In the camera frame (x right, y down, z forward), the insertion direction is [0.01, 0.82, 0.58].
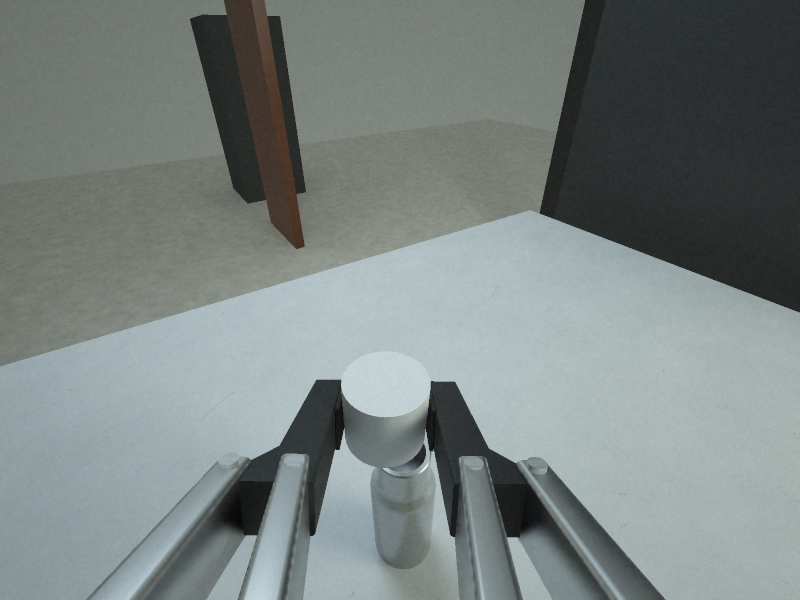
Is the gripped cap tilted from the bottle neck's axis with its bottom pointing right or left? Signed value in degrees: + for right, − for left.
-2.3

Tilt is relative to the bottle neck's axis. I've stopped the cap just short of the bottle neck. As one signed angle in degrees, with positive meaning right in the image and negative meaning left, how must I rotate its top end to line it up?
-2.3°

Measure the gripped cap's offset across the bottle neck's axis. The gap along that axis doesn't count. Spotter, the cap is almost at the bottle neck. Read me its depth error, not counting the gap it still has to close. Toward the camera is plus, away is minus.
+6.8 mm

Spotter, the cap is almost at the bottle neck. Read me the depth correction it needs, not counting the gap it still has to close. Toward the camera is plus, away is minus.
-6.8 mm

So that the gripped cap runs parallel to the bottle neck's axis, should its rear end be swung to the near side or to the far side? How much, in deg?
Far side, 0.2°

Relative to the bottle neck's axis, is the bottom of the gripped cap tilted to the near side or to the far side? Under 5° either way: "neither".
neither
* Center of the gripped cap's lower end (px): (385, 431)
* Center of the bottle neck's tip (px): (402, 451)
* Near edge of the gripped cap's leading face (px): (384, 468)
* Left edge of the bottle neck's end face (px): (375, 451)
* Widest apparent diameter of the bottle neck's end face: 54 px
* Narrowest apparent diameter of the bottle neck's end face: 48 px
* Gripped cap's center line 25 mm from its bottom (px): (386, 383)
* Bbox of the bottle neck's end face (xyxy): [375, 428, 430, 476]
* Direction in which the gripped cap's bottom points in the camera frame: [-0.03, 0.82, 0.58]
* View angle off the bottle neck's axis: 34.3°
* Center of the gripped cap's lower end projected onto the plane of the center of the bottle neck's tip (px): (386, 466)
